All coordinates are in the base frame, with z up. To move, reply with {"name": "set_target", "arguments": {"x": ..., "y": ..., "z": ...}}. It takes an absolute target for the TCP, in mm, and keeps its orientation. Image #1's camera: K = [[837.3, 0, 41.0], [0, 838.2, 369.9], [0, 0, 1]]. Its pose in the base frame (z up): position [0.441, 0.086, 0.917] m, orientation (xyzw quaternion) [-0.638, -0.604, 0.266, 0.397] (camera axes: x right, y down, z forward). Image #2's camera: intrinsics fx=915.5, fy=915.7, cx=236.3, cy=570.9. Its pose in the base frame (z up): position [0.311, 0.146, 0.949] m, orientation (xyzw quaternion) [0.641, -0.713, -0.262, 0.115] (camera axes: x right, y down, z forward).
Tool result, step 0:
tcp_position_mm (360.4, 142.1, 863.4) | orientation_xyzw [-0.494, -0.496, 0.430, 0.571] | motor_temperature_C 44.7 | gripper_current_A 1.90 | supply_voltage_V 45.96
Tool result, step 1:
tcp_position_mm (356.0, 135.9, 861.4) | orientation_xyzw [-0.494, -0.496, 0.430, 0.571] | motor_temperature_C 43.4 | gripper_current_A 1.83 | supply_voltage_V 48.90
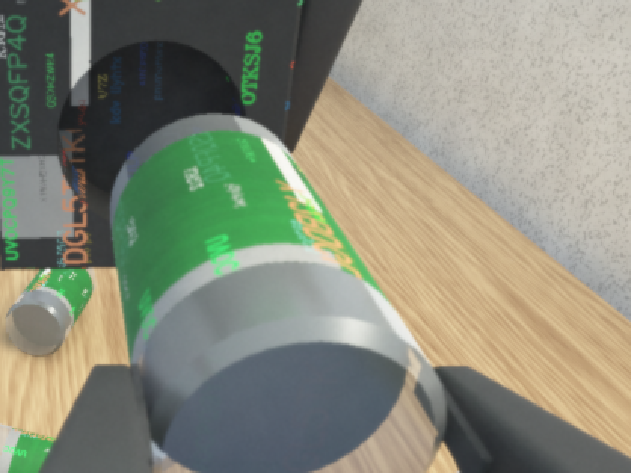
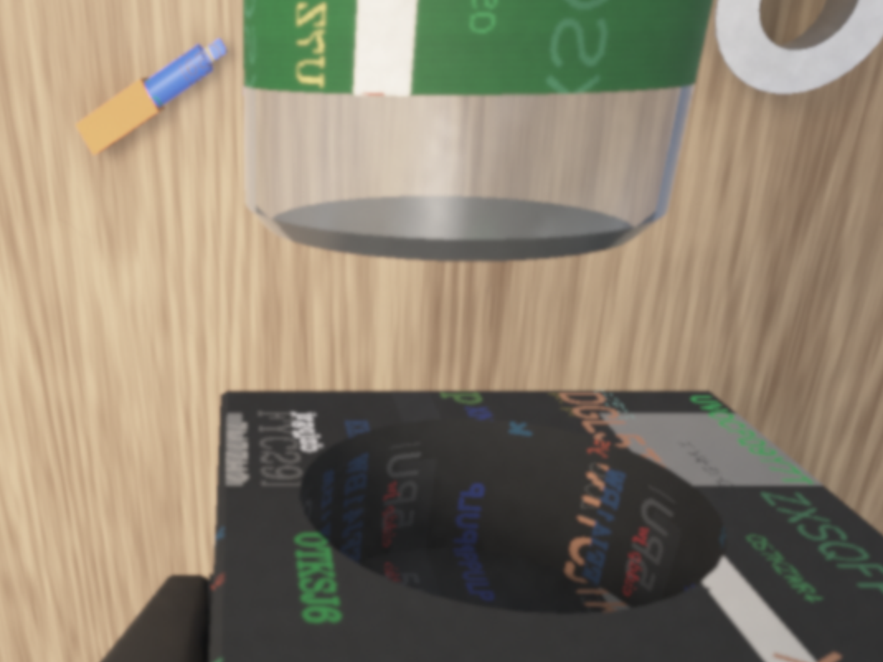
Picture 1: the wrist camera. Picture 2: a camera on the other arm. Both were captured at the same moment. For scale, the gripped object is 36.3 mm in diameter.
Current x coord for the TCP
356.0 mm

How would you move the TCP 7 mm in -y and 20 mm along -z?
{"name": "set_target", "arguments": {"x": 356.0, "y": 128.9, "z": 841.4}}

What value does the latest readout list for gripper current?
1.83 A

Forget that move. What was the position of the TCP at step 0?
(360.4, 142.1, 863.4)

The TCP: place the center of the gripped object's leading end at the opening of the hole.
{"name": "set_target", "arguments": {"x": 329.5, "y": 131.3, "z": 864.5}}
